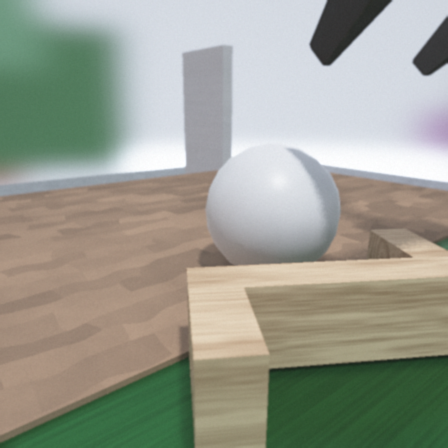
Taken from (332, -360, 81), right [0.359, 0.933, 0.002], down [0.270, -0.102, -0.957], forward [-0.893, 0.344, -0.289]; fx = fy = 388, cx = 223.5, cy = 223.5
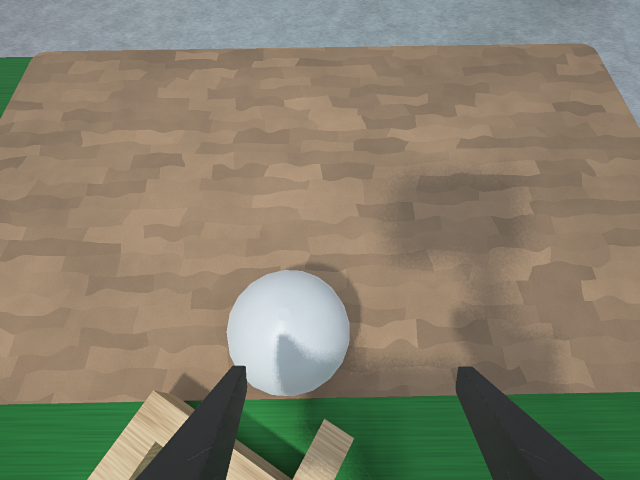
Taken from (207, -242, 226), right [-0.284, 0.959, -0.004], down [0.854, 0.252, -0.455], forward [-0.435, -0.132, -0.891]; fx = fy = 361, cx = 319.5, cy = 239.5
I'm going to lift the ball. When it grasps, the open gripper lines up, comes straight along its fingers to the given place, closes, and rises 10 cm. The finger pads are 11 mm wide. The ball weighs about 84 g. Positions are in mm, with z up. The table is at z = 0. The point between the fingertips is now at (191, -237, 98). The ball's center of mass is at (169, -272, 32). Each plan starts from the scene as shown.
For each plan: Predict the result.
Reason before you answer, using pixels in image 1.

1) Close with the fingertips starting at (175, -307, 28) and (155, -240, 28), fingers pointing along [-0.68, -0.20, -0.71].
Open fingertips: (206, 228) and (310, 205)
Their height above the table: 28 mm
Way in: clear.
The fingers overlap it by 38 mm from their tips.
Width at the pads: 64 mm
Once gripped, the pads press on it head-on.
Weight: about 84 g
Center of mass: (271, 210)
The pads can hold that.
Answer: It's held firmly, and lifts cleanly.

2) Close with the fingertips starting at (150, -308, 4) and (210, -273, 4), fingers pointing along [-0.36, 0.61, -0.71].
Open fingertips: (190, 259) and (313, 298)
Their height above the table: 4 mm
Way in: a finger hits the Z-shaped wooden part at (278, 266).
Answer: A finger hits the Z-shaped wooden part on the way in.

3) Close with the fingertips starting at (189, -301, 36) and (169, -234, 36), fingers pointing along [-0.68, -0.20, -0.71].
Open fingertips: (230, 218) and (336, 195)
Their height above the table: 36 mm
Way in: clear.
The fingers overlap it by 21 mm from their tips.
Width at the pads: 59 mm
Once gripped, the pads press on it about 20° from head-on.
Weight: about 84 g
Center of mass: (271, 210)
The pads can hold that.
Answer: It's held firmly, and lifts cleanly.

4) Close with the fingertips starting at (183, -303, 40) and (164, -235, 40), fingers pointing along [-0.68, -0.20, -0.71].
Open fingertips: (222, 206) and (328, 187)
Their height above the table: 40 mm
Way in: clear.
The fingers overlap it by 23 mm from their tips.
Width at the pads: 60 mm
Once gripped, the pads press on it about 15° from head-on.
Weight: about 84 g
Center of mass: (271, 210)
The pads can hold that.
Answer: It's held firmly, and lifts cleanly.

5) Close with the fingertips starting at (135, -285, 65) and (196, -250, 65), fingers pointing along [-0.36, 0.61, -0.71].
Open fingertips: (221, 137) and (350, 145)
Their height above the table: 65 mm
Way in: clear.
The fingers overlap it by 5 mm from their tips.
They meet a corner or a slope.
That's too steep for friction to hold.
Answer: It slips out as the fingers close.
